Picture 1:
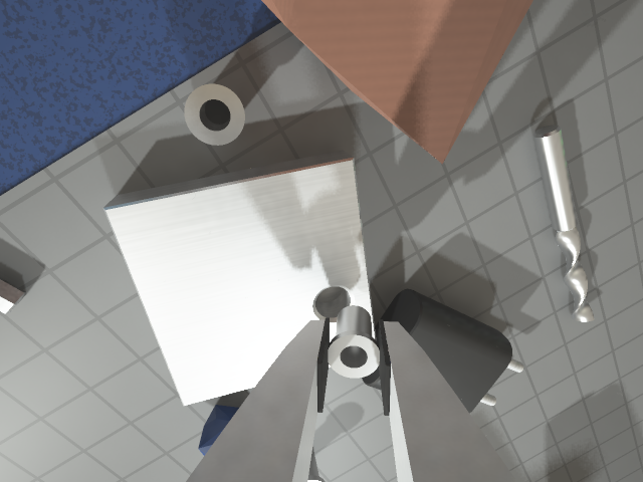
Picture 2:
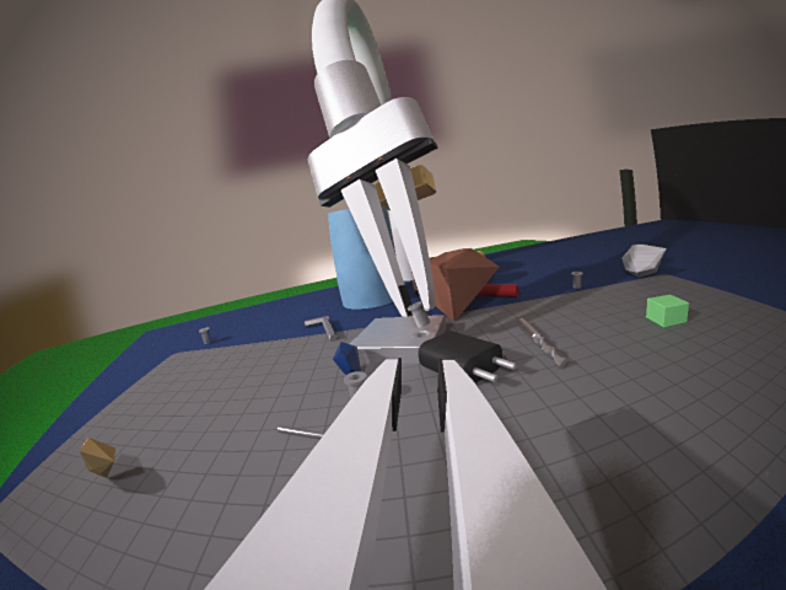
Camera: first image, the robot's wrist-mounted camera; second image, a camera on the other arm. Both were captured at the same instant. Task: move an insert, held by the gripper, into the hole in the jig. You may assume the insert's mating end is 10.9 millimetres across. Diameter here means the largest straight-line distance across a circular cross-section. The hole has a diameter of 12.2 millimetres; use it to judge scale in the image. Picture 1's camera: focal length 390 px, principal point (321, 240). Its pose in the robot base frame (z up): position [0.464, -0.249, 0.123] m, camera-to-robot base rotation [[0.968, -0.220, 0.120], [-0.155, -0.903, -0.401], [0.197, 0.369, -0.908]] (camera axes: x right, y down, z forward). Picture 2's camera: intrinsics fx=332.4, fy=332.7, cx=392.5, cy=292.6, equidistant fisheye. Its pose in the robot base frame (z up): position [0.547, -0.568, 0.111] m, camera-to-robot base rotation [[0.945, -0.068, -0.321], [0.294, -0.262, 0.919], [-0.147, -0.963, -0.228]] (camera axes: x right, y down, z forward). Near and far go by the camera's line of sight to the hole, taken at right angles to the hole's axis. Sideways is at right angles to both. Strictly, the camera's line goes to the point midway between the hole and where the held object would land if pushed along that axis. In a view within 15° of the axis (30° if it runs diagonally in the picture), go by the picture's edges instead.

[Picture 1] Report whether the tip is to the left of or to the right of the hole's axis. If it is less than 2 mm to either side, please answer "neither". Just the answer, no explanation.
right
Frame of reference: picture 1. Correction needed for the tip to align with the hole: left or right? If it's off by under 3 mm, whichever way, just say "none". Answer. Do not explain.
left
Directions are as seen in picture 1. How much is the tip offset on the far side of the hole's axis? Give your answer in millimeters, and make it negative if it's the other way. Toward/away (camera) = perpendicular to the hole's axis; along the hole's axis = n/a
3
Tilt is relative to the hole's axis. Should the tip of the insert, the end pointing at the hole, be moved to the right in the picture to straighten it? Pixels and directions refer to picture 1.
No
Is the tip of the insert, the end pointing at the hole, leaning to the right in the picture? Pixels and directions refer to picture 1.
Yes
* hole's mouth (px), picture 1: (333, 304)
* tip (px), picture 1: (354, 320)
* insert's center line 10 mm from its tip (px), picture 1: (353, 339)
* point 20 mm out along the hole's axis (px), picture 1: (349, 340)
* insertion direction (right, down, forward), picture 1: [-0.20, -0.37, 0.91]
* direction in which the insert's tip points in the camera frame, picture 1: [0.08, -0.38, 0.92]
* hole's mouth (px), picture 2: (420, 334)
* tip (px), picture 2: (424, 324)
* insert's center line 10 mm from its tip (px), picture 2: (419, 313)
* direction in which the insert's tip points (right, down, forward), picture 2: [0.39, 0.92, 0.10]
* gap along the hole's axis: 9 mm
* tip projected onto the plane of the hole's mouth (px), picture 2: (425, 334)
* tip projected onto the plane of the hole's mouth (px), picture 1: (347, 305)
